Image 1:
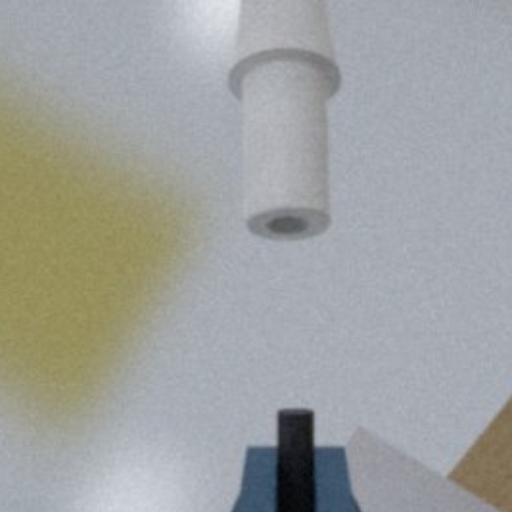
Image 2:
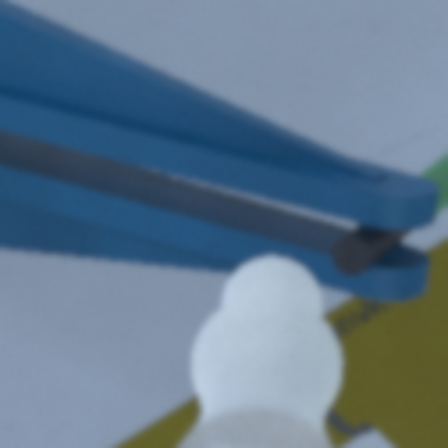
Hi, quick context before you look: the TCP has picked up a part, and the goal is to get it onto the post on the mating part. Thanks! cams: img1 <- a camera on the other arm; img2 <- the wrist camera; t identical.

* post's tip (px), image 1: (295, 411)
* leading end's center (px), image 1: (288, 225)
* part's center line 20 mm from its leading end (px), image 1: (284, 89)
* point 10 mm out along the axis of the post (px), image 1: (295, 342)
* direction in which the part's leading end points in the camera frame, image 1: [0.02, 0.99, -0.12]
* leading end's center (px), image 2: (272, 304)
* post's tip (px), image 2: (350, 255)
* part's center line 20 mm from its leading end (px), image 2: (267, 363)
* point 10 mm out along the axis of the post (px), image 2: (325, 276)
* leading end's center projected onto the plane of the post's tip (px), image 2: (344, 248)
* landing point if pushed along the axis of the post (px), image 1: (289, 412)
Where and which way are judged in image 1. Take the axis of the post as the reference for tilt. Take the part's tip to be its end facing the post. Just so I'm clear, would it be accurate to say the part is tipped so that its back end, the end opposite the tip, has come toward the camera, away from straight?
No
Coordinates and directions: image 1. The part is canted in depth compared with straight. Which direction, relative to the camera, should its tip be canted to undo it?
Away from the camera
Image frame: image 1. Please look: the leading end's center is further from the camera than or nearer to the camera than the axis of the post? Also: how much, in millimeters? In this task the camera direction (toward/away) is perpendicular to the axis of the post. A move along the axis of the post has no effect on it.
1.0 mm nearer
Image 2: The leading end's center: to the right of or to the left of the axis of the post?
left
